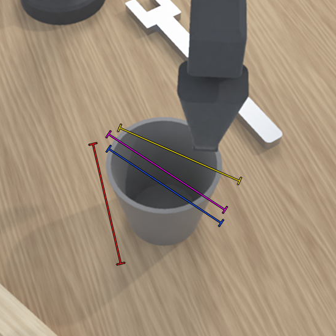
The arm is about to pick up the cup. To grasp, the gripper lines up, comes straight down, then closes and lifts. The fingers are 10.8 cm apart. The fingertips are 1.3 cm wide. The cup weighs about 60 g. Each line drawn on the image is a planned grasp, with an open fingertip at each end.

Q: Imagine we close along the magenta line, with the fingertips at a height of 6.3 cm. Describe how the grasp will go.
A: It's held firmly, and lifts cleanly.
